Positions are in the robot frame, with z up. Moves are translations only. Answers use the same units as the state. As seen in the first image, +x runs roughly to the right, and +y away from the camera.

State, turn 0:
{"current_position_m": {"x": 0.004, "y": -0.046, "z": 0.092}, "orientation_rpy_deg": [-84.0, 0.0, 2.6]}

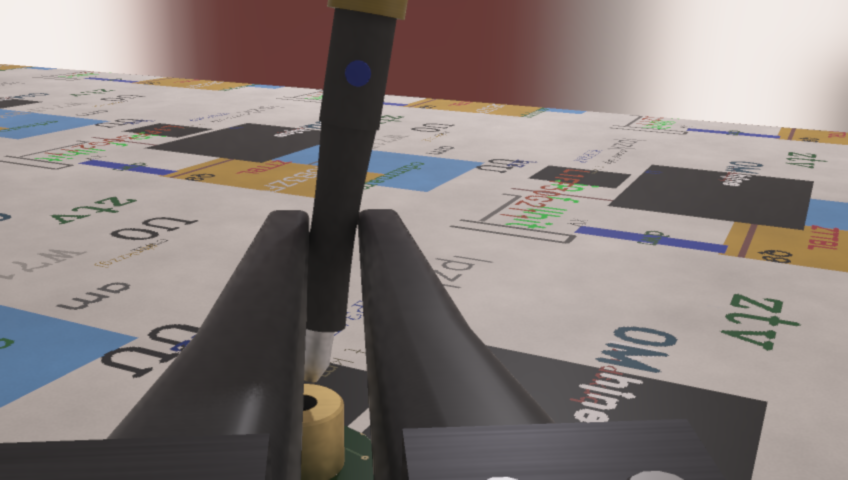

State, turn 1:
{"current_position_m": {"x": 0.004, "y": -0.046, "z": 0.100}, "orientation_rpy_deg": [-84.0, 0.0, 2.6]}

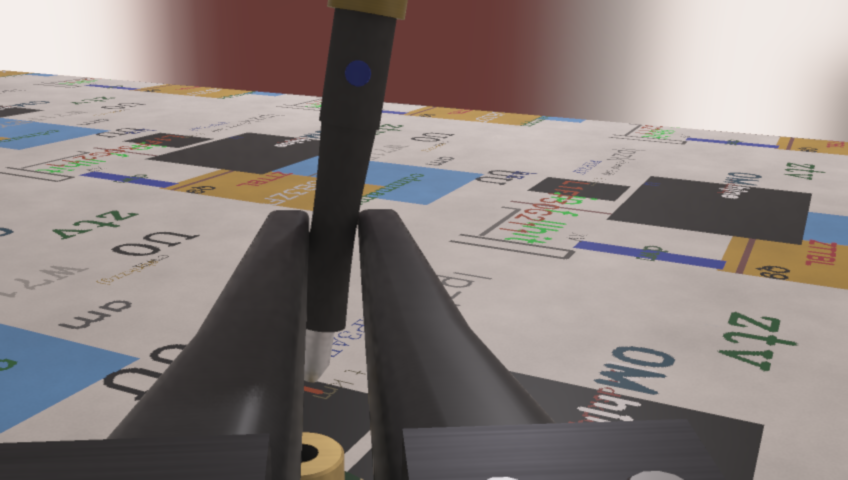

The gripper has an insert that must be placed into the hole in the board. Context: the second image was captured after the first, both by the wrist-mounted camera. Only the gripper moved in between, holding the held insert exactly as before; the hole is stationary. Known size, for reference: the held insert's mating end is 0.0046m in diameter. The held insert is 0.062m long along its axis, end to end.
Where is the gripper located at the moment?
{"x": 0.004, "y": -0.046, "z": 0.100}
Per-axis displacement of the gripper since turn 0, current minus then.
{"x": 0.000, "y": 0.000, "z": 0.008}
